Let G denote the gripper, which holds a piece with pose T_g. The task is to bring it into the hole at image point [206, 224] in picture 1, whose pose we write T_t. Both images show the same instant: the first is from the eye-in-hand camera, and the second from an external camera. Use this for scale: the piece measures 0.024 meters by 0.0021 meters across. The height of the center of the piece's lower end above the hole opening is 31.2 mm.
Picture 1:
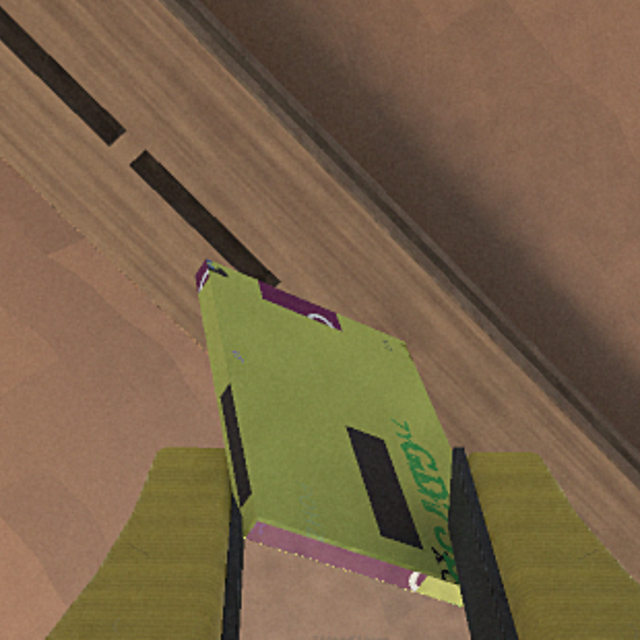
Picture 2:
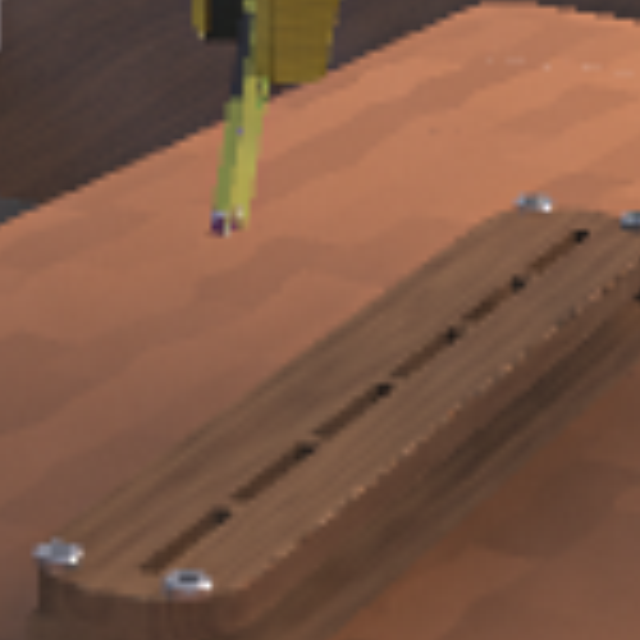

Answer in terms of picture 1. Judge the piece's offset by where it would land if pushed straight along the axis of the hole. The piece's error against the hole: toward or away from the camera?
Toward
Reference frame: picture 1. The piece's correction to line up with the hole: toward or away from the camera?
Away
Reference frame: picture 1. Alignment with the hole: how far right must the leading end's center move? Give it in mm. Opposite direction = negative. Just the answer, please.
-11.6
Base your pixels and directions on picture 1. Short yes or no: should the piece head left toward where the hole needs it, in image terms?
Yes
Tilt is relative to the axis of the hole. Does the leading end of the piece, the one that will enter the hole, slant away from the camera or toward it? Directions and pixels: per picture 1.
toward
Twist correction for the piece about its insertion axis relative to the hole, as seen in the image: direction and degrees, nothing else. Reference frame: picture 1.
clockwise 15°
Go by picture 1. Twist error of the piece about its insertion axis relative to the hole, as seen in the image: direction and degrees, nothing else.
counterclockwise 15°
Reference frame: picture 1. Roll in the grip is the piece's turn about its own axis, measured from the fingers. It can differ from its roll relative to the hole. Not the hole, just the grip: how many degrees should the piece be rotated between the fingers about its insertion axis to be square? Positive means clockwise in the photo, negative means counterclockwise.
-31°
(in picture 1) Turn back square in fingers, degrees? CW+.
-31°
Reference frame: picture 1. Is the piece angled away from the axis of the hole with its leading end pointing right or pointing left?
left
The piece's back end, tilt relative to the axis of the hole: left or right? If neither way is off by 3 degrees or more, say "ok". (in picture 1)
right
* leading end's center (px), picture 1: (303, 308)
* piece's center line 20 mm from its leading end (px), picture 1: (349, 453)
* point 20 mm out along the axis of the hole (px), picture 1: (193, 292)
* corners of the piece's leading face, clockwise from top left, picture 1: (205, 257), (404, 340), (393, 355), (194, 274)
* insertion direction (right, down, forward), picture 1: [-0.03, -0.21, 0.98]
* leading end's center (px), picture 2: (228, 229)
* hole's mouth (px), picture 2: (274, 472)
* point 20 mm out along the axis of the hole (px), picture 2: (281, 333)
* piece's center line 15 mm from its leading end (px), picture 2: (245, 120)
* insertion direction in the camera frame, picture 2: [-0.02, 0.93, 0.36]
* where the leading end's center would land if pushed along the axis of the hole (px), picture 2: (217, 444)
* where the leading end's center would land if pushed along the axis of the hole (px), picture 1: (298, 199)
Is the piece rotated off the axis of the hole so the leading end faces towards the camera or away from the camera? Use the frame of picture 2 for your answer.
towards
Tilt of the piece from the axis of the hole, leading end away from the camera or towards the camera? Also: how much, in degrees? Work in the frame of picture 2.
14 degrees towards
